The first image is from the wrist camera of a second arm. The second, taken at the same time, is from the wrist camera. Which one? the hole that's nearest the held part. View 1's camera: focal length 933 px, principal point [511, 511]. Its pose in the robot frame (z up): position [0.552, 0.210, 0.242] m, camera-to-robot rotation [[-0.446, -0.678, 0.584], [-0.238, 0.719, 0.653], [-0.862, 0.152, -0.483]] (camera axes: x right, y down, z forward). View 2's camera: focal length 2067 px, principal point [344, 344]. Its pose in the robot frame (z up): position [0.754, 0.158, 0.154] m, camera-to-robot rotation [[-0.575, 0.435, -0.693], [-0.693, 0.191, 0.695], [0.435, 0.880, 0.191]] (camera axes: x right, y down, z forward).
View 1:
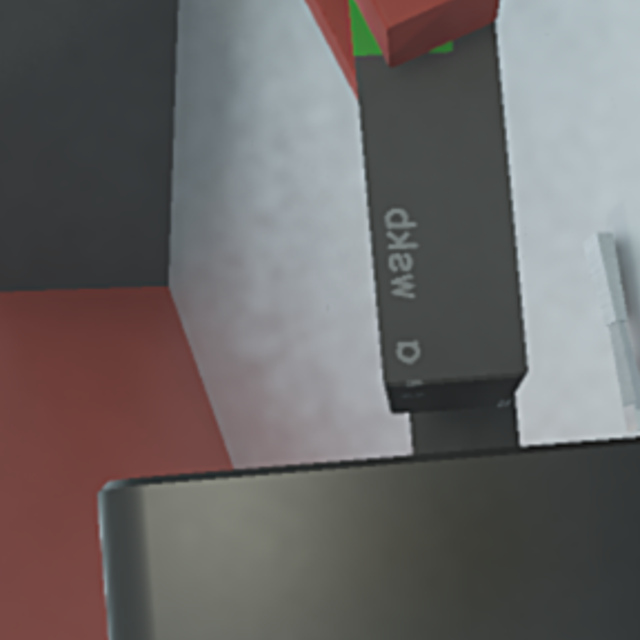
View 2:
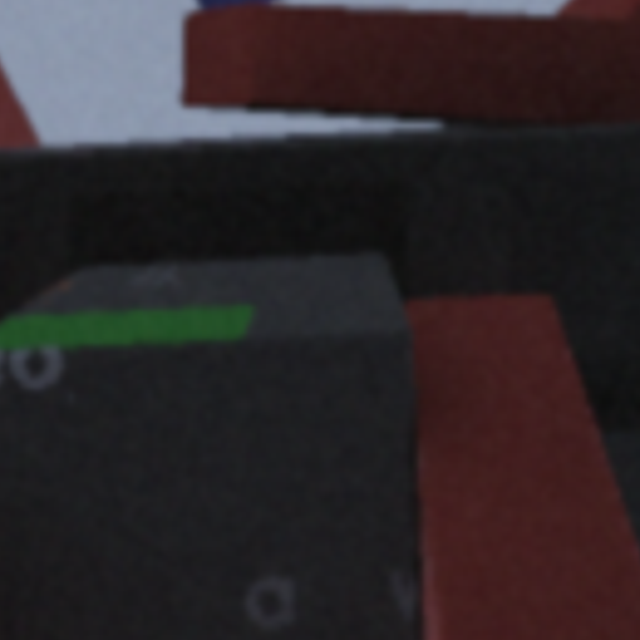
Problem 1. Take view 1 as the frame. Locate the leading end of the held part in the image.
[453, 397]

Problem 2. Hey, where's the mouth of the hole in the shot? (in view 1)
[481, 493]

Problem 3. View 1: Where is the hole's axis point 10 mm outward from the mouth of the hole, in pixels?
[475, 420]

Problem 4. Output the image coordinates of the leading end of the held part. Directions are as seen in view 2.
[239, 367]

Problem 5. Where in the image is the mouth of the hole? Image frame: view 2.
[243, 319]

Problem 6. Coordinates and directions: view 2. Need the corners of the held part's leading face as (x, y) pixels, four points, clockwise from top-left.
[90, 272], [378, 259], [387, 461], [102, 474]

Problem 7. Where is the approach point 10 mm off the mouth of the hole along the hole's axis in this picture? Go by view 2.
[238, 331]

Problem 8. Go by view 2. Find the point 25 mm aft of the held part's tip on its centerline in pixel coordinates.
[224, 411]

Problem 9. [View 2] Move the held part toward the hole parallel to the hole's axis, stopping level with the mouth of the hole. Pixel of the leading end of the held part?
[245, 349]

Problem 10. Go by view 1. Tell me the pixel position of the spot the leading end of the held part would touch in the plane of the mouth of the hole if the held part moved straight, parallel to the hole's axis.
[462, 495]

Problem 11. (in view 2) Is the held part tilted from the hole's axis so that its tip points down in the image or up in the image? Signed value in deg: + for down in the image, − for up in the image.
0

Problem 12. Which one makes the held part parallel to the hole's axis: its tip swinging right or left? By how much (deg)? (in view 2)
0 deg

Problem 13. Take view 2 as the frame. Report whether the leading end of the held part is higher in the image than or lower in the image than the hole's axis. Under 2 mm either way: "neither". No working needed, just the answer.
lower

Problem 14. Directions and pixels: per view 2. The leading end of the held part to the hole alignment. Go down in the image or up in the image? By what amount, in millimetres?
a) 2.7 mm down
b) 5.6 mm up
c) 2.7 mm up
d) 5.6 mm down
c
